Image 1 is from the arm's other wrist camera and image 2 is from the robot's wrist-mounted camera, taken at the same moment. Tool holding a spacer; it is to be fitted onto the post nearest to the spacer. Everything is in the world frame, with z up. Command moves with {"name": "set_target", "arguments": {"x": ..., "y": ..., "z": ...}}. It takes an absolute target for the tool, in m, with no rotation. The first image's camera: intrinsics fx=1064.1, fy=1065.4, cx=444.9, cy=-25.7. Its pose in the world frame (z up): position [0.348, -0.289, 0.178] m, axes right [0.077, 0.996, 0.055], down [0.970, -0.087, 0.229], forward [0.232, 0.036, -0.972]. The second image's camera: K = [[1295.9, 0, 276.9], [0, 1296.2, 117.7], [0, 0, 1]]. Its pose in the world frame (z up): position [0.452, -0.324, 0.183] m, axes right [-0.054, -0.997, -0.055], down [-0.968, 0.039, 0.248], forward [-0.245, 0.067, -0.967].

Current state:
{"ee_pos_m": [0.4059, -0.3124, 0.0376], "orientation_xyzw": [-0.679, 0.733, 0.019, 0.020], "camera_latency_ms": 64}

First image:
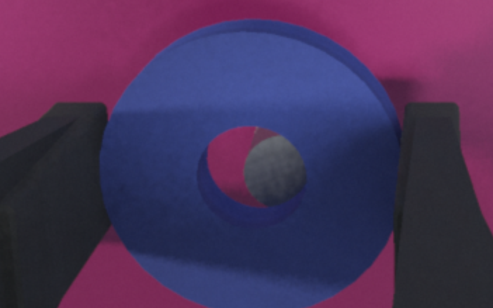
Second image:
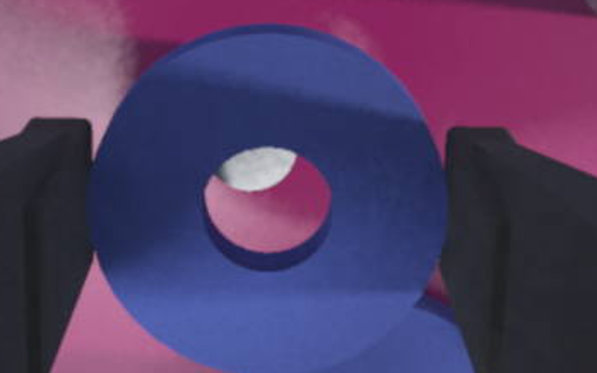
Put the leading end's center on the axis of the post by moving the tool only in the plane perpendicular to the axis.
{"name": "set_target", "arguments": {"x": 0.4106, "y": -0.3100, "z": 0.0376}}
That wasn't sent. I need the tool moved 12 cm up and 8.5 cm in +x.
{"name": "set_target", "arguments": {"x": 0.4909, "y": -0.3124, "z": 0.1576}}
